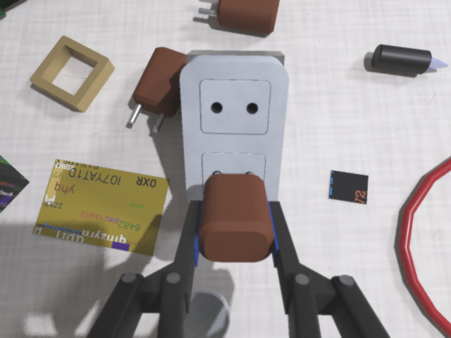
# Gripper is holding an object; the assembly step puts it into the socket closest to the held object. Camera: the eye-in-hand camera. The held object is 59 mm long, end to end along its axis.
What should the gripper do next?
Tilt the object's tail end 2° left, pivoting on its tip. Move the object 0.5 mm left and 2.9 mm to the far side. Then push it straight in.
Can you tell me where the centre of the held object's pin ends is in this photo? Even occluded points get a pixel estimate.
[234, 175]
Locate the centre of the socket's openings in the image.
[233, 175]
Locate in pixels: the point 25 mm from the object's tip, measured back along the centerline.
[234, 199]
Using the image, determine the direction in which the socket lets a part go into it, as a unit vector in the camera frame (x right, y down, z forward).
[0.04, -0.45, 0.89]
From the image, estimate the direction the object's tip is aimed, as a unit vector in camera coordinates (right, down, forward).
[0.01, -0.48, 0.88]
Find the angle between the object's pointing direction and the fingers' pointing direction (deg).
0
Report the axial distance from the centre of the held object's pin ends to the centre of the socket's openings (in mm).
4.5
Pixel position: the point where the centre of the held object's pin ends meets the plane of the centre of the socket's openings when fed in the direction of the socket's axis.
[234, 171]
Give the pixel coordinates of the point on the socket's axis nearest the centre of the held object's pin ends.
[232, 179]
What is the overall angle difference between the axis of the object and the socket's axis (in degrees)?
3
